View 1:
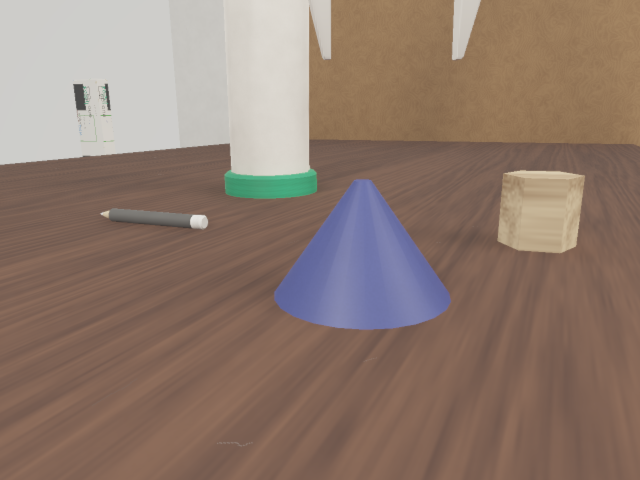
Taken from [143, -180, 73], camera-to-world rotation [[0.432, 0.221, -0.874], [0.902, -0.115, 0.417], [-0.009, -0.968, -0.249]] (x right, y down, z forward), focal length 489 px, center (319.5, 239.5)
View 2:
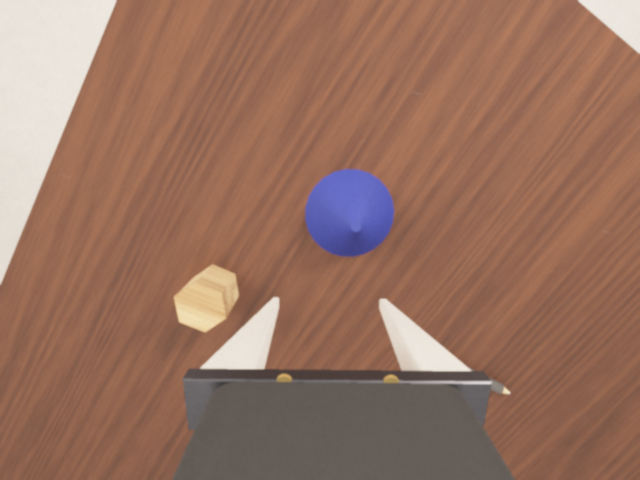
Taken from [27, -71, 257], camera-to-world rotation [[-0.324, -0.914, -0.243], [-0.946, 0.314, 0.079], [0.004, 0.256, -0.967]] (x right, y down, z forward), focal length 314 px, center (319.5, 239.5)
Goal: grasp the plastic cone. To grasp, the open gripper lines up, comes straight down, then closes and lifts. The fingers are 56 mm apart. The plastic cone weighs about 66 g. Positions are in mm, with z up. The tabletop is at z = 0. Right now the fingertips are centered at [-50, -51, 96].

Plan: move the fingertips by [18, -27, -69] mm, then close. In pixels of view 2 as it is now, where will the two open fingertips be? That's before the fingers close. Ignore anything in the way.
[315, 229] and [390, 230]

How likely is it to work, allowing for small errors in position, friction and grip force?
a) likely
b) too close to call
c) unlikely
b
